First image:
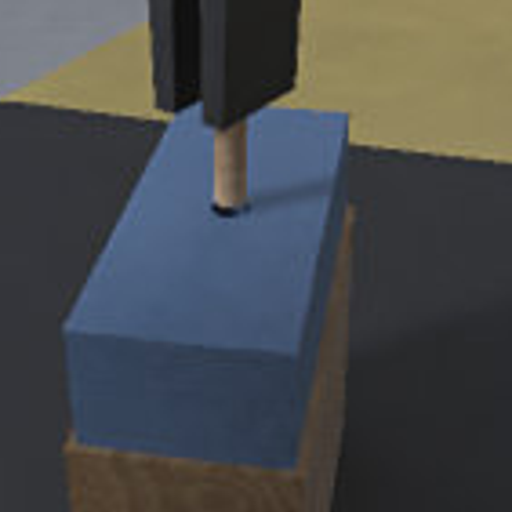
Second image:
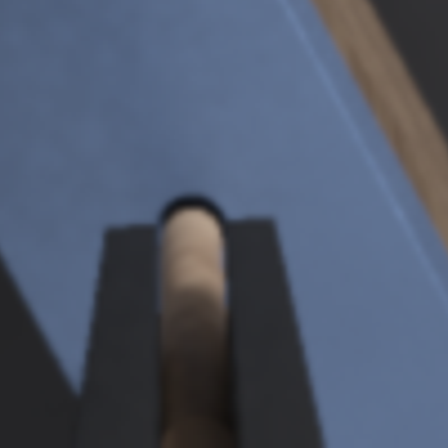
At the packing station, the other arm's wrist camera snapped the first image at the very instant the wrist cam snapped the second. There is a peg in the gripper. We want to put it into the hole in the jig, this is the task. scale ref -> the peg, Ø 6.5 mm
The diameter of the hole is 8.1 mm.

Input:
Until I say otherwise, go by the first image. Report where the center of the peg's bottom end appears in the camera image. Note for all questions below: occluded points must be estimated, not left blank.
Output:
[231, 199]

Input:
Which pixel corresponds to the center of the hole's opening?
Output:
[230, 208]

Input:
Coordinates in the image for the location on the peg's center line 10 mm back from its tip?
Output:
[230, 155]

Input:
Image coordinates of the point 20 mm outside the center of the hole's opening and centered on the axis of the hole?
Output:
[230, 118]

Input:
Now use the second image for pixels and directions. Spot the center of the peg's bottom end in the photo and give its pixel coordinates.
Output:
[191, 240]

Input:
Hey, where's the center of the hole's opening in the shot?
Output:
[191, 230]

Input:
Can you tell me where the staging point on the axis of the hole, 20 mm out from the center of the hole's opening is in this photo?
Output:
[195, 331]

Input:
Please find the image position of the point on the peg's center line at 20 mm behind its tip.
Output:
[194, 342]

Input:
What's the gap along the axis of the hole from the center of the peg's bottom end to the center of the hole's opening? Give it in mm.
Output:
2.1 mm

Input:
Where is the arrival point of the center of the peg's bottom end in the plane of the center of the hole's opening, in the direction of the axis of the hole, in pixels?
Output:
[190, 230]

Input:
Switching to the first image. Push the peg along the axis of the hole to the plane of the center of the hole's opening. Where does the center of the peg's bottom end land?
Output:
[231, 208]
